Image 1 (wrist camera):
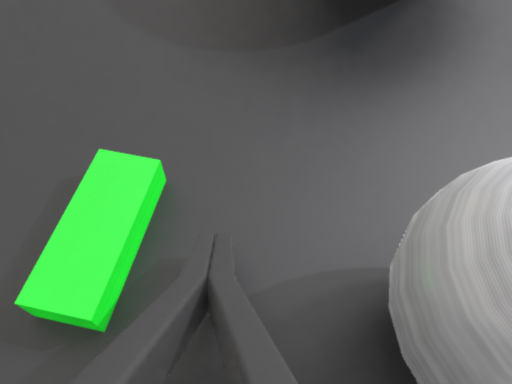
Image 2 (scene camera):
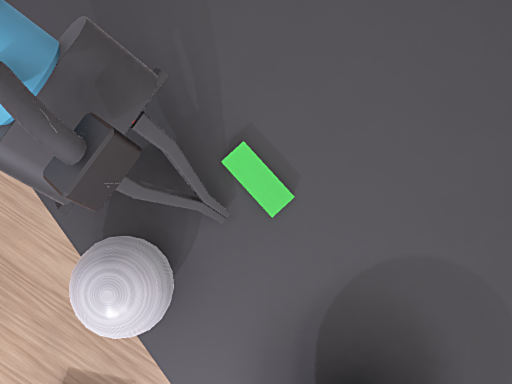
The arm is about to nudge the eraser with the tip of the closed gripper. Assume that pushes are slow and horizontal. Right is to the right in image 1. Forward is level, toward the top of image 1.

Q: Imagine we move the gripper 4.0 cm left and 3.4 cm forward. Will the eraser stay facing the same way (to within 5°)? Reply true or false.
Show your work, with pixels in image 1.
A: The push goes from (215, 250) to (106, 161).
In image 1, it goes mostly left.
The center of mass is at (101, 232).
The push's line passes above the center of mass.
Pushing left, above the center of mass, turns it counterclockwise.
Answer: false
